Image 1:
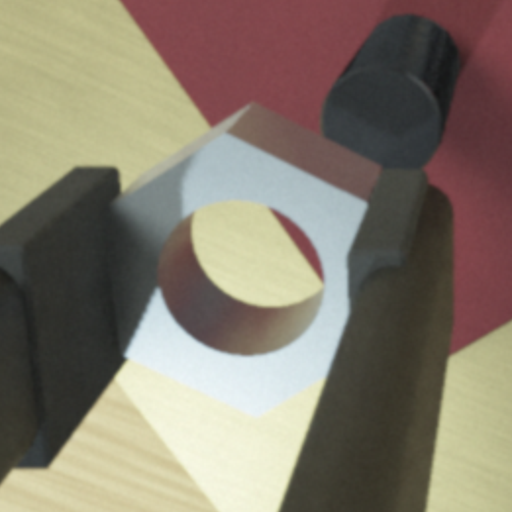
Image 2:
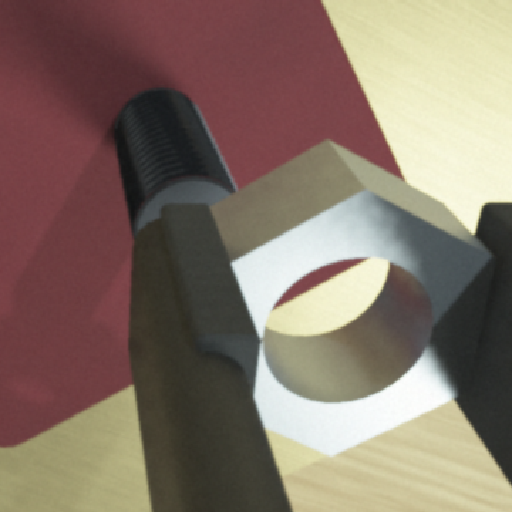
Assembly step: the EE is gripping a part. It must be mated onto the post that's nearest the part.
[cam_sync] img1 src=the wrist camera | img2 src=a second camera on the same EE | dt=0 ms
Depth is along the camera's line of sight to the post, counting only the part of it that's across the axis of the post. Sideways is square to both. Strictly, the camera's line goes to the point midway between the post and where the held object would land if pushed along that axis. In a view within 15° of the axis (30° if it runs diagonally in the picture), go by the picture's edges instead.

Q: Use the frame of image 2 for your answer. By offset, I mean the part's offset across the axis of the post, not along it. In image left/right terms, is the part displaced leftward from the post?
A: No
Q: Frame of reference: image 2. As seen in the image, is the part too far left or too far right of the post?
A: Too far right
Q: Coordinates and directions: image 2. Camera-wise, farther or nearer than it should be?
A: Nearer
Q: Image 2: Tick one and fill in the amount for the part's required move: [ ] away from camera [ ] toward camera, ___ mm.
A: Away from camera, 1.8 mm
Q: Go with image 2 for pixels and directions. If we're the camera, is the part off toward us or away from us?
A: toward us
